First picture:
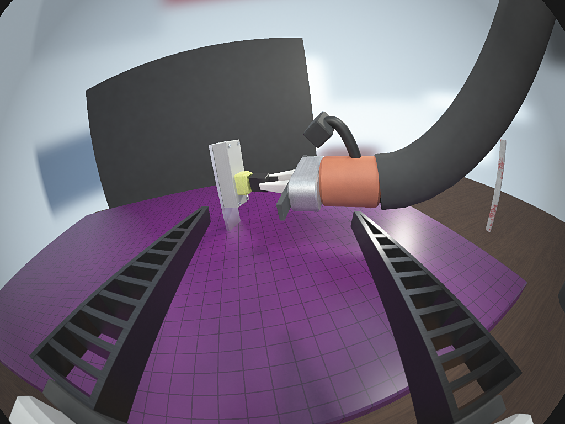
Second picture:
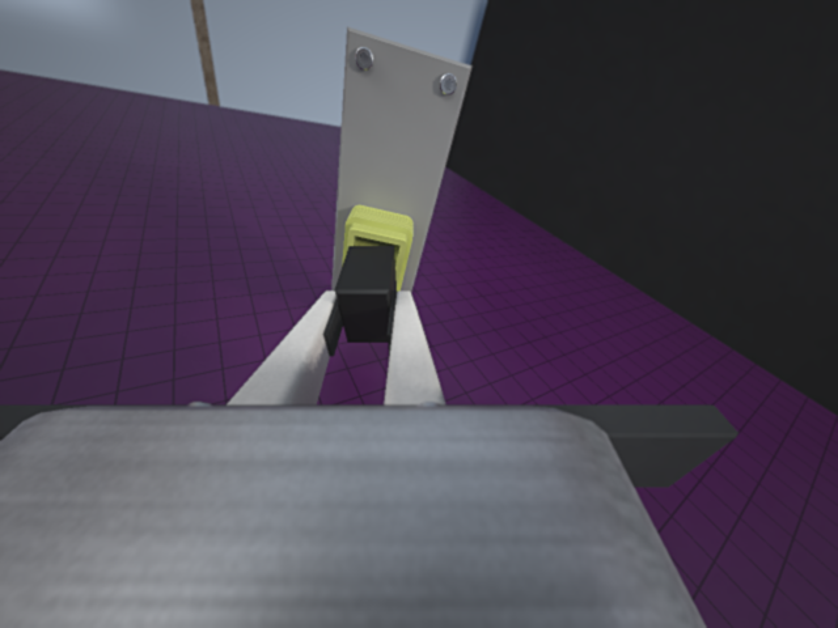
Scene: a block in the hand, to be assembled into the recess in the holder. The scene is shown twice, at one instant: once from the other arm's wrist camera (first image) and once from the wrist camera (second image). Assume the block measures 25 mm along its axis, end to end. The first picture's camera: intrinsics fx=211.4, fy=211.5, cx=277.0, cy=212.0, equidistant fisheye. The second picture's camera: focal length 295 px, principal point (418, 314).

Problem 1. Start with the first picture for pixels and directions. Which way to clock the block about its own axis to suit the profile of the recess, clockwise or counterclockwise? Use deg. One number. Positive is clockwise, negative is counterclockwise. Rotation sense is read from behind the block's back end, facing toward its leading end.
13
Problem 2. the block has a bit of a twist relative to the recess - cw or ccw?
ccw
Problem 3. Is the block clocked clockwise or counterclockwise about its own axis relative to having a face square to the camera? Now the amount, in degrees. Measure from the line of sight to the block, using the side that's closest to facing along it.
Hard to tell from this view: probably between 17 degrees counterclockwise and 48 degrees counterclockwise. A closer look or another angle would help.
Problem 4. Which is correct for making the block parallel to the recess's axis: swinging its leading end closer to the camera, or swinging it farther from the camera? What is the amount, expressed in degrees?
2 degrees farther
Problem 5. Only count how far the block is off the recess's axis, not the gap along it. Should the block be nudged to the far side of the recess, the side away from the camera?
No
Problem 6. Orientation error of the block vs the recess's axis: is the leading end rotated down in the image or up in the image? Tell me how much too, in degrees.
3 degrees up
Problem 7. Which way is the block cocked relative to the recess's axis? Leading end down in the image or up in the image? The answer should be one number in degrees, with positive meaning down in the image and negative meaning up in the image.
-3
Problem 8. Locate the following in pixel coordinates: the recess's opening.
(250, 182)
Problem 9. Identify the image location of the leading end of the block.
(251, 182)
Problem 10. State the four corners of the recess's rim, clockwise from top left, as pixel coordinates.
(246, 176), (251, 173), (254, 188), (249, 192)
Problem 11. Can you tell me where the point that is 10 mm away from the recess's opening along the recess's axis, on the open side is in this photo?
(256, 182)
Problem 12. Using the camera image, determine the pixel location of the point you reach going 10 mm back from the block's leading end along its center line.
(258, 182)
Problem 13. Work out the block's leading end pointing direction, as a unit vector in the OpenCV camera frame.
[-0.94, -0.08, 0.32]
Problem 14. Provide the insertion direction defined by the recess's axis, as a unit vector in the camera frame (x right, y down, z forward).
[-0.93, -0.03, 0.36]
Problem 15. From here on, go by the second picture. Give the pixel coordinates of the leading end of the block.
(375, 271)
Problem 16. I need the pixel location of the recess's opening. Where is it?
(373, 268)
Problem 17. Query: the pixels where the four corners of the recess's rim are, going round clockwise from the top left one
(354, 235), (400, 245), (389, 296), (348, 289)
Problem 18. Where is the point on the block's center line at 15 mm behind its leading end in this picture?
(370, 298)
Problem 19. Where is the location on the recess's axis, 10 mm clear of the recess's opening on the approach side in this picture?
(369, 283)
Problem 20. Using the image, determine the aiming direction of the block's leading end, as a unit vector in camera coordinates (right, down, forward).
[0.00, -0.68, 0.73]
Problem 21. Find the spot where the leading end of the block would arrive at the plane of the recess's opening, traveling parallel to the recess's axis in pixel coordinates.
(375, 268)
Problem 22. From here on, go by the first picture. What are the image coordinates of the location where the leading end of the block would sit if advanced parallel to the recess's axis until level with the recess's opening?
(250, 182)
